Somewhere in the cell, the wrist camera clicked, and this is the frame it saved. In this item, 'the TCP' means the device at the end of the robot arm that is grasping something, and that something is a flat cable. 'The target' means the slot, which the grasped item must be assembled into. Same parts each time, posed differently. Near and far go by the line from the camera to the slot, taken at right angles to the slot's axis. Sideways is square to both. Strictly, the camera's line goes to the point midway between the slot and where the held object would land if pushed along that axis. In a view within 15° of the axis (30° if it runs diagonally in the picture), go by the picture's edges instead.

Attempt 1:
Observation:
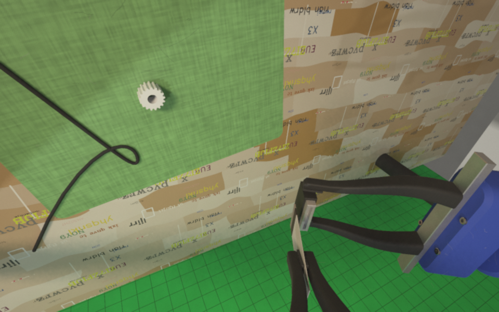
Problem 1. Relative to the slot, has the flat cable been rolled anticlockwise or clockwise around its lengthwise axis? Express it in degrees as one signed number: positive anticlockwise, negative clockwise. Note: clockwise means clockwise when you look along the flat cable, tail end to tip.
3
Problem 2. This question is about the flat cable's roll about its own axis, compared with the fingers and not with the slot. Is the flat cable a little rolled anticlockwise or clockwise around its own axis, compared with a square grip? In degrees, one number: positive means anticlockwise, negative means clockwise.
0
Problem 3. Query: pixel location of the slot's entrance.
(307, 218)
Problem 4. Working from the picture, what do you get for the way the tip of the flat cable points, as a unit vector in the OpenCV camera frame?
[0.02, -0.57, 0.82]
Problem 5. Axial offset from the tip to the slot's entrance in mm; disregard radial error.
0.9 mm

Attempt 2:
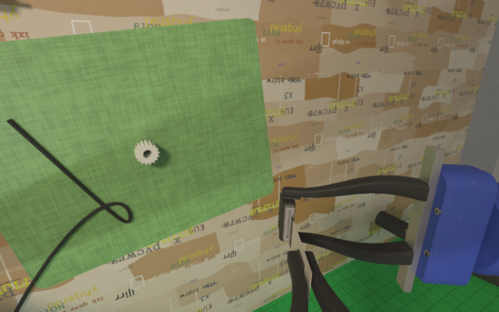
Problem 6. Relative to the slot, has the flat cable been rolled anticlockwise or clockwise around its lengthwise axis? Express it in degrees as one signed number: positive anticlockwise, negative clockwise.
0
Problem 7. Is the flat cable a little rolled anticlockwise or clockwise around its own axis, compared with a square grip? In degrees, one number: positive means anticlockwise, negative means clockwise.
0
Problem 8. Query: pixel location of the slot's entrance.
(289, 225)
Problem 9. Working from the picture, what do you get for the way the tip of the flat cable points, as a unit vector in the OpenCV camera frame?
[-0.01, -0.28, 0.96]
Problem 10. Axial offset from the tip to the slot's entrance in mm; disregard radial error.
2.7 mm

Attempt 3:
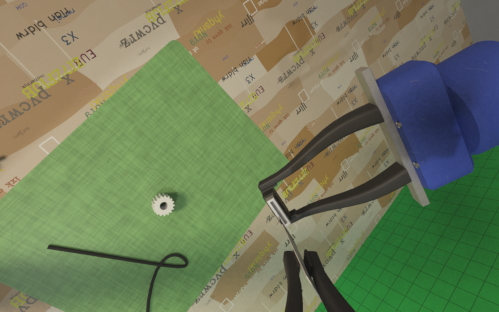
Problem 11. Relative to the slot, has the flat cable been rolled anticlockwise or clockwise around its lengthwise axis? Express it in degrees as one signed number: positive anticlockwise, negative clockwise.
-2
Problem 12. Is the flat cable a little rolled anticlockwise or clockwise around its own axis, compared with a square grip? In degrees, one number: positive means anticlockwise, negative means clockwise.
32
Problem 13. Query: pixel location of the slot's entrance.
(279, 213)
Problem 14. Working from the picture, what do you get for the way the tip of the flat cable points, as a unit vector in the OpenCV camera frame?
[-0.12, -0.27, 0.96]
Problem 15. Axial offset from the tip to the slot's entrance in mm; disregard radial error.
12.2 mm

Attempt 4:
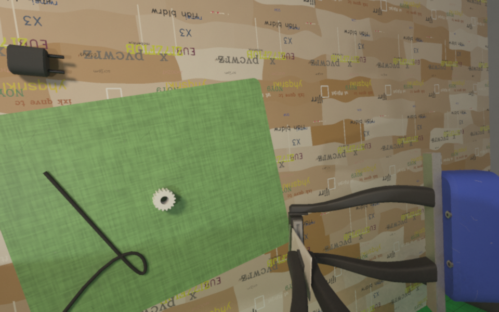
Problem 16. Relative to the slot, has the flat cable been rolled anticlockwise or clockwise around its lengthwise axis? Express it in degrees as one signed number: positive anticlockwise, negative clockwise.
-4
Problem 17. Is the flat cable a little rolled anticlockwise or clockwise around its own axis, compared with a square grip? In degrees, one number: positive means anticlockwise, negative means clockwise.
0
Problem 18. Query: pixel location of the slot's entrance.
(298, 240)
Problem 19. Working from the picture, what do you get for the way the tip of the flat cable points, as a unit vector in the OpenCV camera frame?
[-0.02, -0.02, 1.00]
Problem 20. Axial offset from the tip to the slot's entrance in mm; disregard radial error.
1.7 mm

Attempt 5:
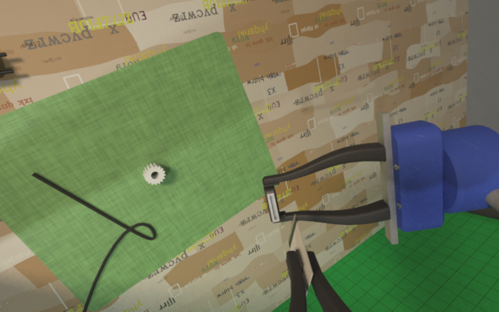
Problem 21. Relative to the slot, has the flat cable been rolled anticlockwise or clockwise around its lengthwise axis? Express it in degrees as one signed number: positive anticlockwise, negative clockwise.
-22
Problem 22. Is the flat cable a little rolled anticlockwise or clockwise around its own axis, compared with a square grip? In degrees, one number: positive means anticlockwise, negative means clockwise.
-9
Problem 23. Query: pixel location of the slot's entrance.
(273, 208)
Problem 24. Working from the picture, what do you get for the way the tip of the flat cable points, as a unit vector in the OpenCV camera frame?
[0.03, -0.27, 0.96]
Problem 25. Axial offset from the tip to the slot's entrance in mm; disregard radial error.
33.0 mm

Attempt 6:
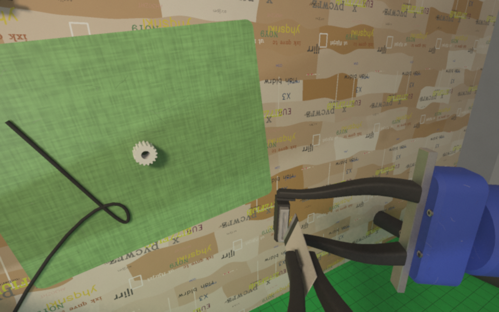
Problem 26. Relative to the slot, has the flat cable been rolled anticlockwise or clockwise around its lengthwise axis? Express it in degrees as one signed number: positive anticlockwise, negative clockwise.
-19
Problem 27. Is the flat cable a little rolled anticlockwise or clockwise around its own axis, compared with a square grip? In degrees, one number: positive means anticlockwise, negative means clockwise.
-19
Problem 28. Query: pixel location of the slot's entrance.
(283, 226)
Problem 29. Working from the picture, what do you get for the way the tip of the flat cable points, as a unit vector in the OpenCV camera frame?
[0.00, -0.31, 0.95]
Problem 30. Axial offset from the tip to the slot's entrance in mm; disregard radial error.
4.6 mm

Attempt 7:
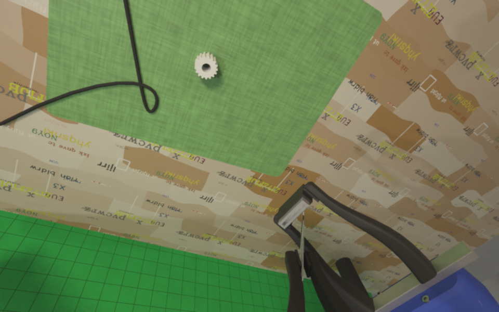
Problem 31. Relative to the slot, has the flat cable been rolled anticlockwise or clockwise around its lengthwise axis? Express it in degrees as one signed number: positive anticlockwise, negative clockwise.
36
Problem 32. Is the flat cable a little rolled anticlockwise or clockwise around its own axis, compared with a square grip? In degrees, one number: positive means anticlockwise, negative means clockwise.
1
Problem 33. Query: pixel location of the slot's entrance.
(293, 215)
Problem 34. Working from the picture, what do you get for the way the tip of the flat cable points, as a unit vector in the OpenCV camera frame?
[0.20, -0.33, 0.92]
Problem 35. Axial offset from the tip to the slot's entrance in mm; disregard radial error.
0.4 mm

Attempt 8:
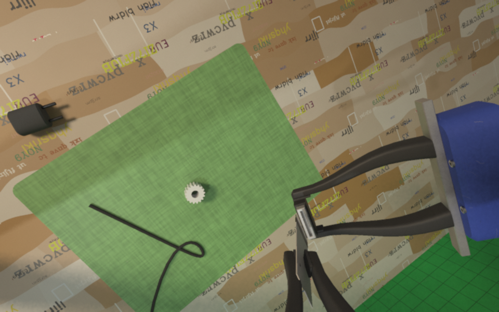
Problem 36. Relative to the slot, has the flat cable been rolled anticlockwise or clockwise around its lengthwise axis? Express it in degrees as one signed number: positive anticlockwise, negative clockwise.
2
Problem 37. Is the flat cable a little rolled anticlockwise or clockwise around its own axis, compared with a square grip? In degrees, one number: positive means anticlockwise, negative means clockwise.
26
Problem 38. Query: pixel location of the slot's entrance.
(306, 224)
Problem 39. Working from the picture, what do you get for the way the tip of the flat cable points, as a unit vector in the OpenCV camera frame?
[0.17, -0.28, 0.94]
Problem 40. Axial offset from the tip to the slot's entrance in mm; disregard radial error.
11.9 mm
